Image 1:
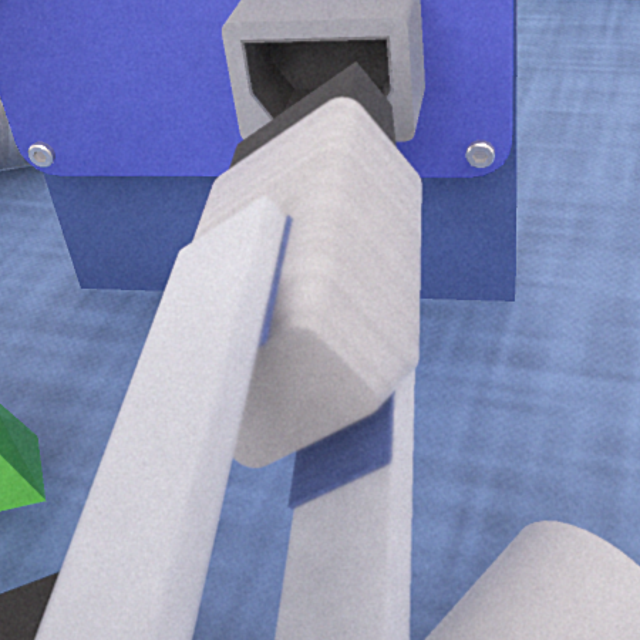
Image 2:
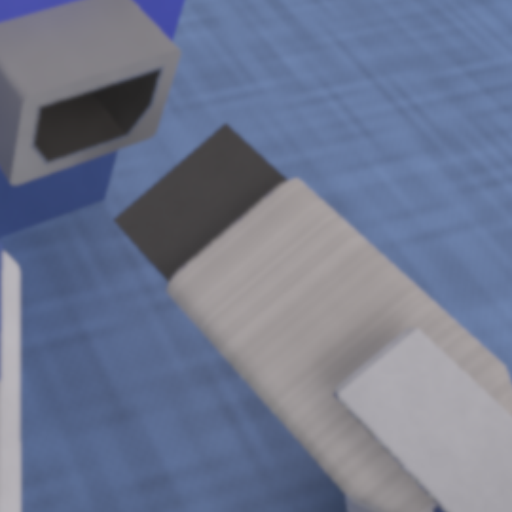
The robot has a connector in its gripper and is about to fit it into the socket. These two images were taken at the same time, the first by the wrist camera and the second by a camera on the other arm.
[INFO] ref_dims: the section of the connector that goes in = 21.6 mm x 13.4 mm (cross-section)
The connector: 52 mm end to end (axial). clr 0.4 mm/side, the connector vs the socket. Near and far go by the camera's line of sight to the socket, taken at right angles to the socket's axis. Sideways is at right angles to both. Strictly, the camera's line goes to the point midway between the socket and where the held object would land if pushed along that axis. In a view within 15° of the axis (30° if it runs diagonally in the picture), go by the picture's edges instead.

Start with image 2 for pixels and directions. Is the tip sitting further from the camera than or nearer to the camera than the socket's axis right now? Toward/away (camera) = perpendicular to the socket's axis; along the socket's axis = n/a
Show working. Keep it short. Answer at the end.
Image 2: tip at [178, 186], socket at [94, 118]
Image 1: tip at [325, 137], socket at [319, 83]
Let g be the gap along the axis, d the offset away from image 2's camera, and s the offset to the right in image 2
s ≈ 3.3 mm
In image 2 it looks 15.8 mm out along the axis: 0.84 g + 0.54 d - 0.01 s = 15.8
In image 1 it looks 3.8 mm across the axis (right is positive): 0.89 d + 0.46 s = 3.8
Solving: g = 17.2 mm, d = 2.6 mm
So: Further
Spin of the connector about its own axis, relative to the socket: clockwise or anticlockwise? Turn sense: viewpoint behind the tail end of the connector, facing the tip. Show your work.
Across its tip, its midline runs from [124, 233] to [232, 139]
Matched to the socket, that would run from [122, 213] to [230, 161]
So it's rolled about 32° anticlockwise
So: Anticlockwise
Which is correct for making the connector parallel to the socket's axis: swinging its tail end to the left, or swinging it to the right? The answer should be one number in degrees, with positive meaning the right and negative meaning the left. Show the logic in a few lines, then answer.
Tip at [178, 186]
30 mm back along its center line: [327, 337]
If it were straight, that would be at [311, 345]
The difference has a component of 17.6 px to the right
At about 7.65 px/mm, that's 17.6 / 7.65 = 2.3 mm
Its tail end leans asin(2.3 / 30) = 4° that way, so its tip points to the left
So: -4
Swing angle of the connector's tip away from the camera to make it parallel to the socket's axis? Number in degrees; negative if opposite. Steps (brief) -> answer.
If it were straight, the connector would be seen about 64° from end-on
It's seen about 67° from end-on
Its tail end leans 67 - 64 = 3° further from the camera, so its tip points nearer to the camera
So: 3
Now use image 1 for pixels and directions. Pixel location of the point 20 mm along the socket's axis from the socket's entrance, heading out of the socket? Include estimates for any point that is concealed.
[292, 146]
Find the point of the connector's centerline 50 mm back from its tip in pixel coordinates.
[278, 385]
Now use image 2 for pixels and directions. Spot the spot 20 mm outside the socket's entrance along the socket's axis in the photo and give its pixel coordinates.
[166, 207]
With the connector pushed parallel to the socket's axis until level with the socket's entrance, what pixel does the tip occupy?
[116, 112]
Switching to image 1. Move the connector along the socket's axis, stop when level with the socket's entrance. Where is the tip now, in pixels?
[345, 84]
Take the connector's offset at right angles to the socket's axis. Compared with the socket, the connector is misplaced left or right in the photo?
Right
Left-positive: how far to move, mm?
3.8 mm
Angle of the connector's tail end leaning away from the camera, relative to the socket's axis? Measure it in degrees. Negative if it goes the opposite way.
-2
